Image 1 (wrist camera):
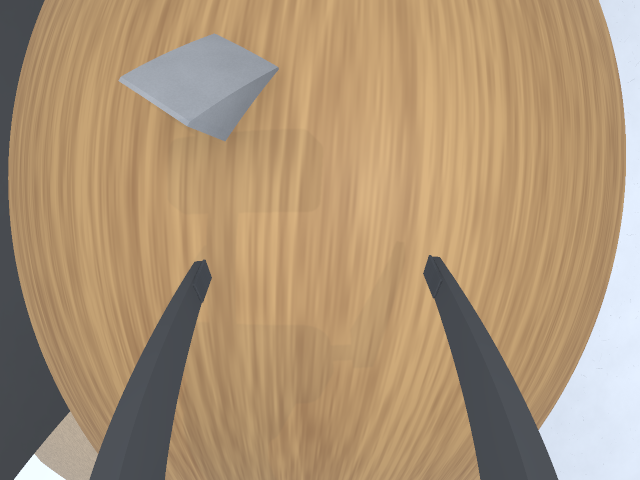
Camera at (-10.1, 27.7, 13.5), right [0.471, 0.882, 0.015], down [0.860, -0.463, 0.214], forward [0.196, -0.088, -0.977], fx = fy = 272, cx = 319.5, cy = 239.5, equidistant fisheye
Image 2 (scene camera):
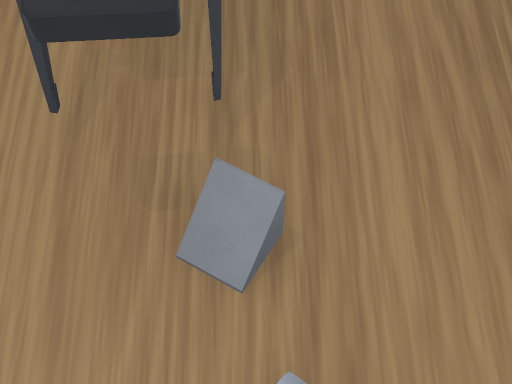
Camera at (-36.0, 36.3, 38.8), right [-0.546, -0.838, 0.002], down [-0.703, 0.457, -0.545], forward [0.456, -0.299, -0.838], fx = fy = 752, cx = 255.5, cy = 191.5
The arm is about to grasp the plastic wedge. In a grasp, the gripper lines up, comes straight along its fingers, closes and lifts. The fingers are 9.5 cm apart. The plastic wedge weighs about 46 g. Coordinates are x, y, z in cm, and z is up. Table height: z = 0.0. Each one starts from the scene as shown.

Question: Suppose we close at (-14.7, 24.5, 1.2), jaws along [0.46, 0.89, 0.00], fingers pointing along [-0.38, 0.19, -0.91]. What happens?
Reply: It slips out as the fingers close.

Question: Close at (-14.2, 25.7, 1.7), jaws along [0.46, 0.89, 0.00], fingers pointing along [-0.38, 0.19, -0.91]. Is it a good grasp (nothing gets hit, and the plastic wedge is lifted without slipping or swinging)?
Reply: No
